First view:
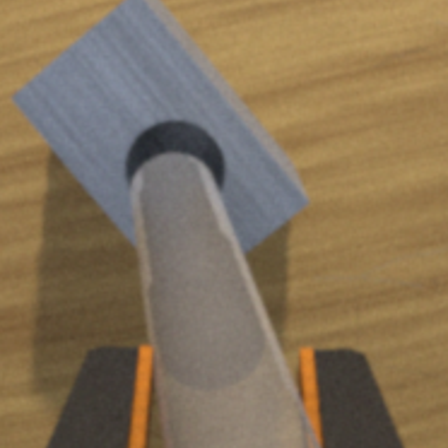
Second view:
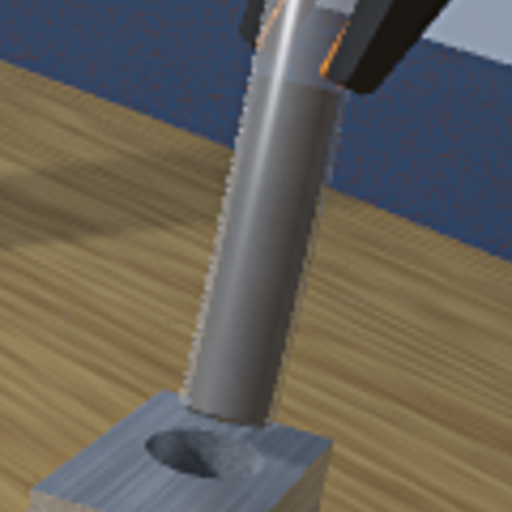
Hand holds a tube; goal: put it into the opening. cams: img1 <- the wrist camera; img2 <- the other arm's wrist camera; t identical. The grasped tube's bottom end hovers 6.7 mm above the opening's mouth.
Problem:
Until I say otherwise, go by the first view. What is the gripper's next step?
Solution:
Swing the tube's tail end 9° to the left and 10° toward the top of the picture, pivoting on its tip. Move the tube 3.0 mm toward the top of the picture. Then guide it straight in.
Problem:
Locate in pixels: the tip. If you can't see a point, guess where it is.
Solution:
[172, 191]
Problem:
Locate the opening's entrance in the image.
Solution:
[175, 170]
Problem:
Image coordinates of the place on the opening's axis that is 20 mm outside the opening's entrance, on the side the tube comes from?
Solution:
[167, 190]
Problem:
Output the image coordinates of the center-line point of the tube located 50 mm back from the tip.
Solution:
[205, 321]
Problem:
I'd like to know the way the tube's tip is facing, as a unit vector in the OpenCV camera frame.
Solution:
[-0.19, -0.32, 0.93]
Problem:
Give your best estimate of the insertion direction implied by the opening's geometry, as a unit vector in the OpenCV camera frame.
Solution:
[-0.04, -0.15, 0.99]
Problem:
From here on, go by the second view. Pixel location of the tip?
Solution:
[226, 416]
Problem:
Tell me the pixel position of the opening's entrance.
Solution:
[204, 453]
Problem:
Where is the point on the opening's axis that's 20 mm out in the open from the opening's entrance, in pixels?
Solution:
[223, 343]
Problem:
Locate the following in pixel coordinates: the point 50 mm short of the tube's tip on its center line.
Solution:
[290, 126]
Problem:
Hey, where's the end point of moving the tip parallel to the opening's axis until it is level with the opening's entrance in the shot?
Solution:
[219, 452]
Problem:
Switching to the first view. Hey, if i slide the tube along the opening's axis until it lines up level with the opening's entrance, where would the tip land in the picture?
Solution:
[174, 184]
